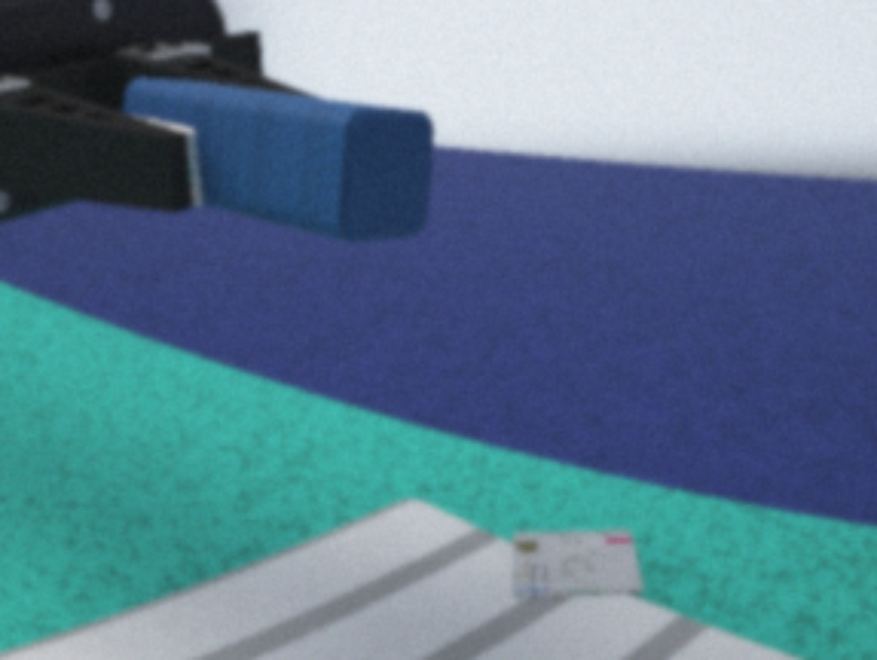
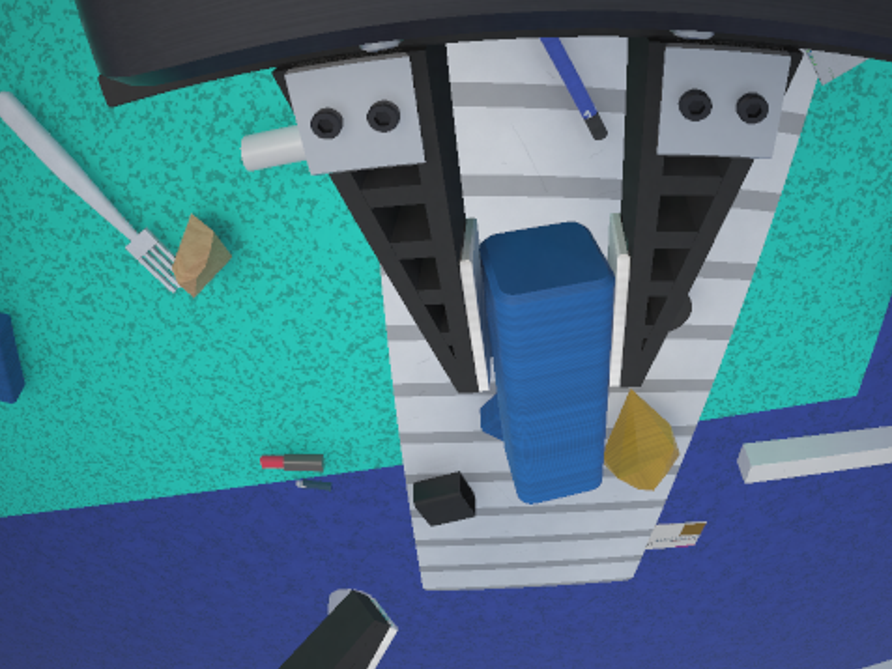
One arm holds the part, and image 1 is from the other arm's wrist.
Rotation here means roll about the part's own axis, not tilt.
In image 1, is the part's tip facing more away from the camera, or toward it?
toward
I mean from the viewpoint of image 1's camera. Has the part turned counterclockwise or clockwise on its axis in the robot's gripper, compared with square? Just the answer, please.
clockwise
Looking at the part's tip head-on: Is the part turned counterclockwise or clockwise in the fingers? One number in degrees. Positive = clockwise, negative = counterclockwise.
+13
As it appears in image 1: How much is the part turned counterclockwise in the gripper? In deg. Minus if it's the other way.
-13
